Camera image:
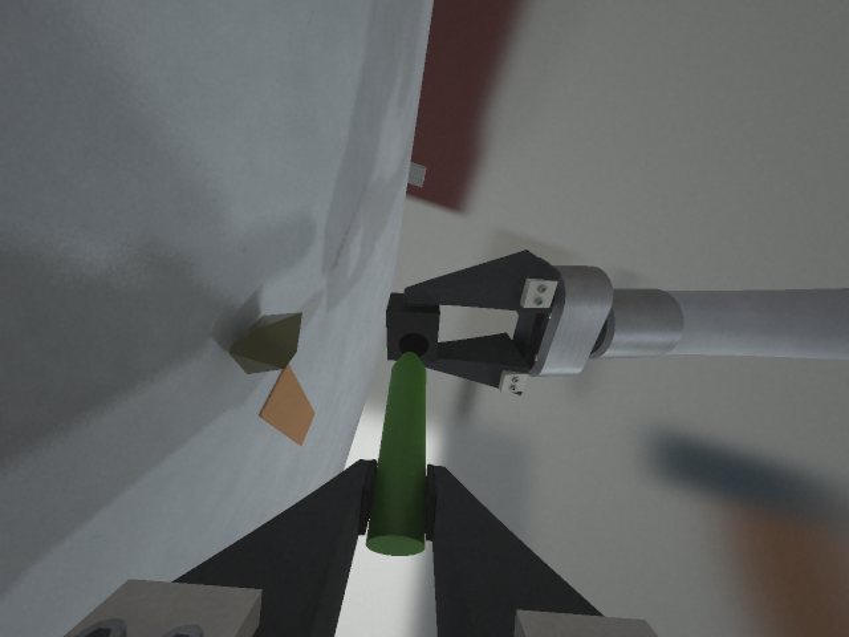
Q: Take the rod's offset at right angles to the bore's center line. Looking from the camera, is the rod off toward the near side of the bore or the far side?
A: Near side
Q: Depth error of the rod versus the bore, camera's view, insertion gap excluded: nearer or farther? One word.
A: nearer
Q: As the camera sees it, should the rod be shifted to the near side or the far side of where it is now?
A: the far side
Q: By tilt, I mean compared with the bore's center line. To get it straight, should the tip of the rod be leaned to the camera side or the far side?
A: Lean it 4.0° to the far side.
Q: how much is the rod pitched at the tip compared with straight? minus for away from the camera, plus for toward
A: +4.0°
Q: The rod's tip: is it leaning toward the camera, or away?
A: toward
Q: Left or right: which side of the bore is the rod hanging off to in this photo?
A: left
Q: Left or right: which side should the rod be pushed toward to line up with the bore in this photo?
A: right
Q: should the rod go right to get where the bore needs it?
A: yes
